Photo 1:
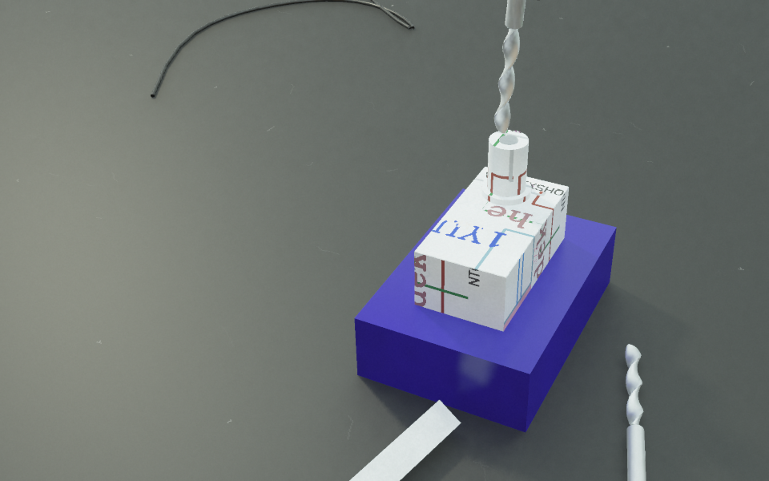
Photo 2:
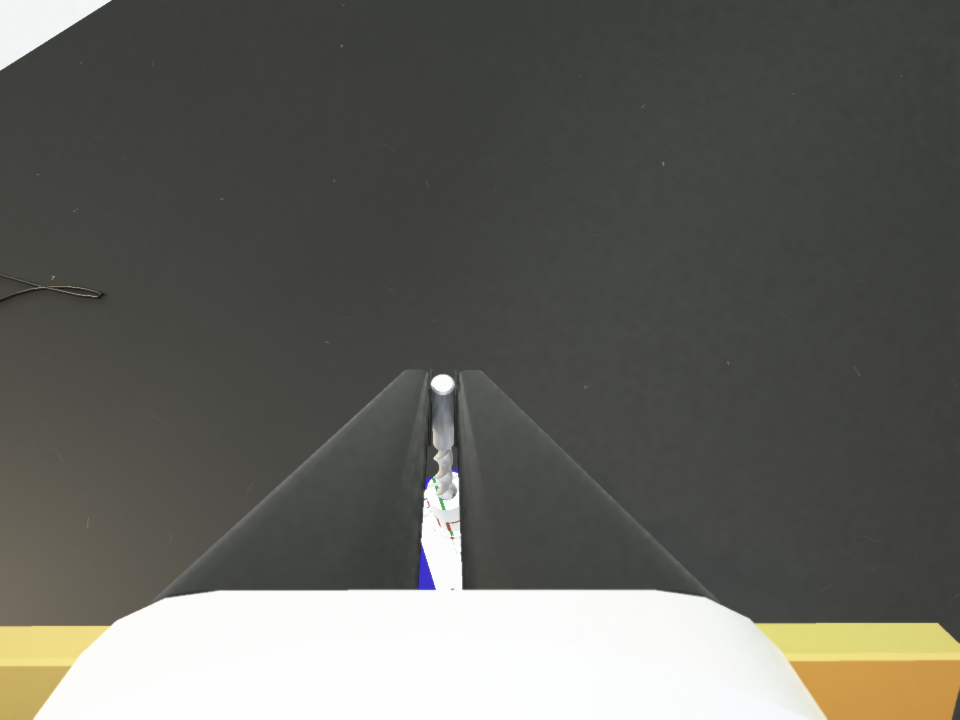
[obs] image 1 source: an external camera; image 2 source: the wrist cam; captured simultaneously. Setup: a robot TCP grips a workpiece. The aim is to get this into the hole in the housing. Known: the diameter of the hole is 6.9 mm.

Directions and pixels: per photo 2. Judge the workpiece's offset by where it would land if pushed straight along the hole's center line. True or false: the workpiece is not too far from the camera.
True
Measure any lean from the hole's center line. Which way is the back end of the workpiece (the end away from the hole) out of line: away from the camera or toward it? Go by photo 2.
Toward it
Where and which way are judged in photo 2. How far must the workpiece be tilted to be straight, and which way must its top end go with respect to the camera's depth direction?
4.6 degrees, top end away from the camera
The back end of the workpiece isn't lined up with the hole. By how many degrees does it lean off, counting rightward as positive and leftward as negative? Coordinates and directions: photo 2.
+5.9°
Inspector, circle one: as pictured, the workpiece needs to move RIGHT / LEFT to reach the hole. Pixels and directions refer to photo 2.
Right
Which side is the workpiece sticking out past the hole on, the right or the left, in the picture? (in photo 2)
left
